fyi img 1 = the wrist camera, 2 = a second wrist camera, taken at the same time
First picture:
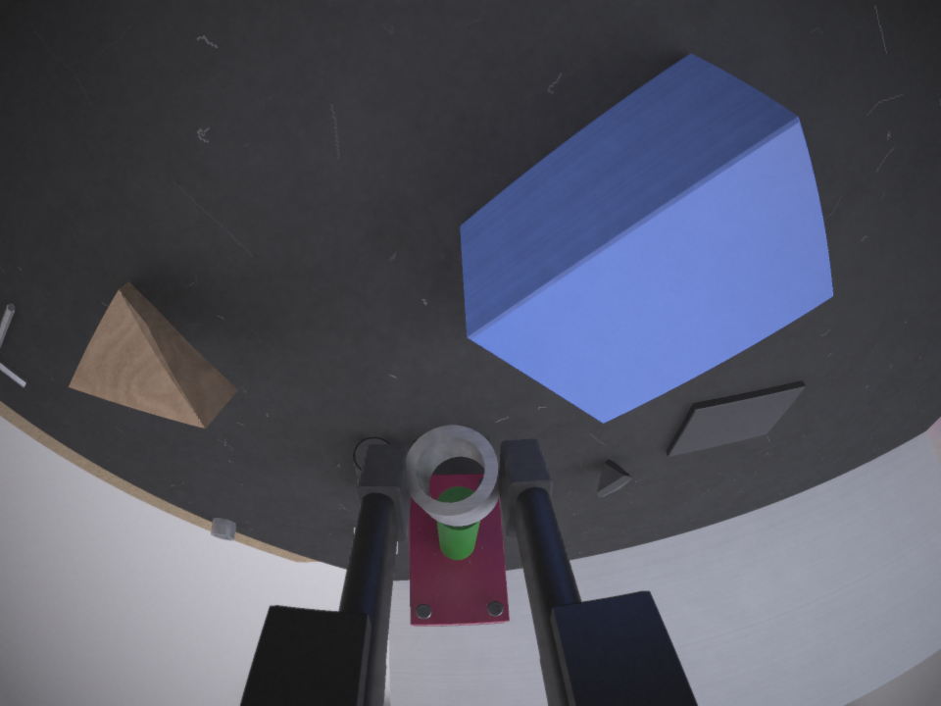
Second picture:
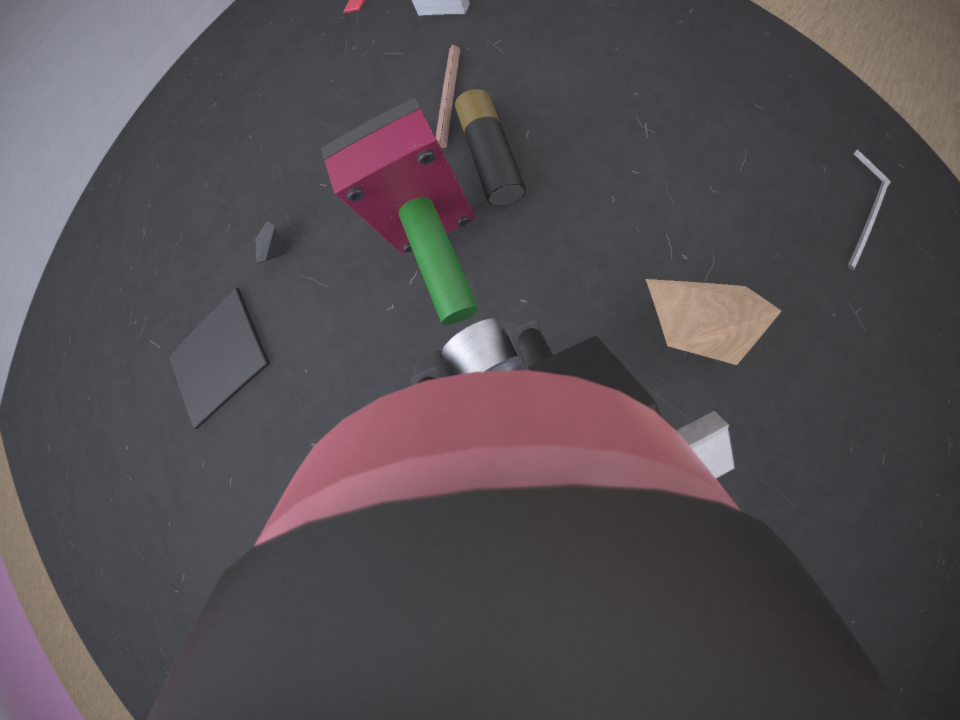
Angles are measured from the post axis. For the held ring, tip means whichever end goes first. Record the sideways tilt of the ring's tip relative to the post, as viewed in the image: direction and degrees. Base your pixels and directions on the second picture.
Left, 8°
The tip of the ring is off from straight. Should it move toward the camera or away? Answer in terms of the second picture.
toward
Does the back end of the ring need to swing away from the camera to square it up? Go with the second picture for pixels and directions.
Yes
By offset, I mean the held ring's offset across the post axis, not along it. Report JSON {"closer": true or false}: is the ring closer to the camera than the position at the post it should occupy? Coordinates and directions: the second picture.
{"closer": false}
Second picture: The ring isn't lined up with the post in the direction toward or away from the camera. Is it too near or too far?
Too far
